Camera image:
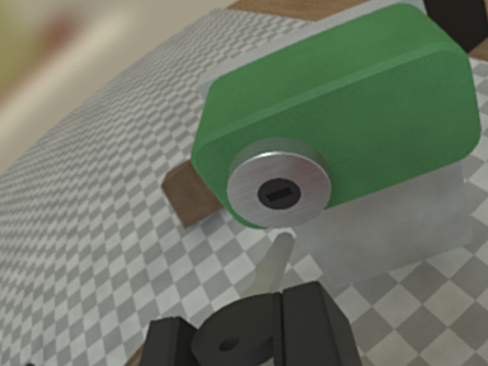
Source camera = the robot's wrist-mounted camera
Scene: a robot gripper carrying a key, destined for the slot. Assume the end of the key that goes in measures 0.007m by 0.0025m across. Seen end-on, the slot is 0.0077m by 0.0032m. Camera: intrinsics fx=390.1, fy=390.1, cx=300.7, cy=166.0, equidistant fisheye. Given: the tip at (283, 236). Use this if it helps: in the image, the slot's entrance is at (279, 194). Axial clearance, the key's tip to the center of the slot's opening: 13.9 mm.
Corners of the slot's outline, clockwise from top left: (265, 195), (288, 186), (293, 193), (270, 202)
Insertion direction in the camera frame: [-0.06, -0.63, 0.77]
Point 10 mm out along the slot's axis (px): (279, 219)
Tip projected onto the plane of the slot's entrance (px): (282, 201)
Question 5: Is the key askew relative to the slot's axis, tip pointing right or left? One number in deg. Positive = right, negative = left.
12
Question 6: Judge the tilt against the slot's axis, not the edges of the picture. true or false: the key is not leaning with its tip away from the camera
false
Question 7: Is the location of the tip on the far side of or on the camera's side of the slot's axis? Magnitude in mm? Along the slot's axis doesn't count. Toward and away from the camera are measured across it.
Far side, 2.9 mm
